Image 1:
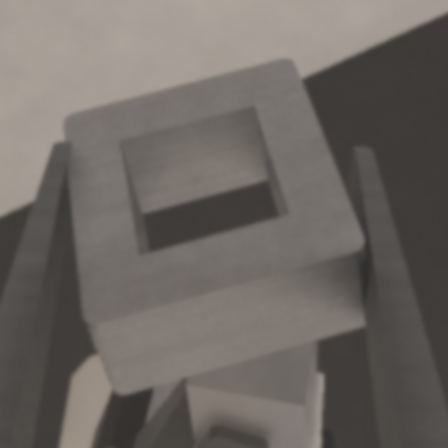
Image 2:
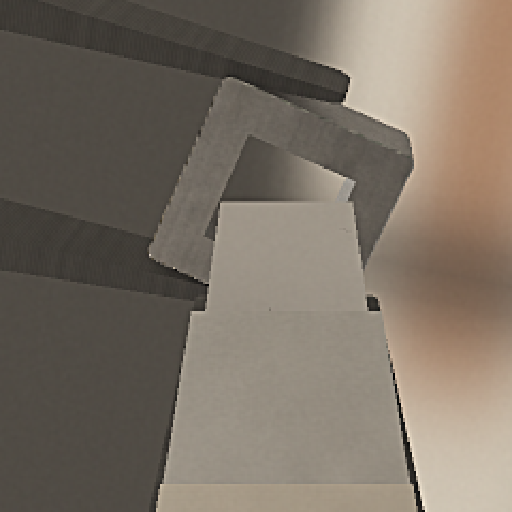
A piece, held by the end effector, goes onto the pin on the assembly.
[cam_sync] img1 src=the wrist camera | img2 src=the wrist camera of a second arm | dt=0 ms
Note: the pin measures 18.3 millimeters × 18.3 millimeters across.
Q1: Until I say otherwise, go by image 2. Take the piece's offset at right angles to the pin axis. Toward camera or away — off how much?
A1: 4.4 mm away from the camera.
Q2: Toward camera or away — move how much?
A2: 4.4 mm toward the camera.
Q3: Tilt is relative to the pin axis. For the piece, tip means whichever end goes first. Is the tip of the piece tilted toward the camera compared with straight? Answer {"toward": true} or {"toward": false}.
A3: {"toward": true}
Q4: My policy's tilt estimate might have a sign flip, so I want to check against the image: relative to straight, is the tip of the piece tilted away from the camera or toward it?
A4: The tip is tilted toward the camera.
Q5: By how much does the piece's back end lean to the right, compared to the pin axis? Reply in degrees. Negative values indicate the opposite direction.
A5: 4
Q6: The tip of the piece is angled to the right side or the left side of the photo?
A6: It is angled to the left side.
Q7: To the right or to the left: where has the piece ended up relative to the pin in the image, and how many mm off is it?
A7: To the left, 1.2 mm
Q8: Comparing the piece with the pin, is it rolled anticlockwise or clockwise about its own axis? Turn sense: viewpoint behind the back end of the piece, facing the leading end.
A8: anticlockwise
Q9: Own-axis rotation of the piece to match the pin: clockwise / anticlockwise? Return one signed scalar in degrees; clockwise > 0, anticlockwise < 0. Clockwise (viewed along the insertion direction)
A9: 24
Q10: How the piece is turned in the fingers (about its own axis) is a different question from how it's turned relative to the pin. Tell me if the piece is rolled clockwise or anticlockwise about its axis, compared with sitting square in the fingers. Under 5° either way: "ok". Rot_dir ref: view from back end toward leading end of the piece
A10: anticlockwise
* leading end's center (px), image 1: (218, 249)
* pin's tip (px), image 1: (255, 337)
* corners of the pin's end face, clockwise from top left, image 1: (210, 275), (319, 292), (305, 406), (186, 384)
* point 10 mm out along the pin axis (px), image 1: (253, 306)
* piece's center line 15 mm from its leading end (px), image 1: (201, 180)
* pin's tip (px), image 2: (286, 261)
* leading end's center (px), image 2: (278, 209)
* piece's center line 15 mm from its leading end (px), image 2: (285, 183)
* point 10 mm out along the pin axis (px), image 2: (286, 230)
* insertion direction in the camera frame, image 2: [0.00, 0.29, -0.96]
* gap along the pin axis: 27.0 mm
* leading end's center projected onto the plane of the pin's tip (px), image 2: (277, 289)
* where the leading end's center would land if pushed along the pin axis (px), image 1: (226, 340)
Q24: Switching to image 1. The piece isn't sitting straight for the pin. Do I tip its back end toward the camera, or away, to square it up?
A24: Toward
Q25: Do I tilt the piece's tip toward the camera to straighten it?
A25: No.
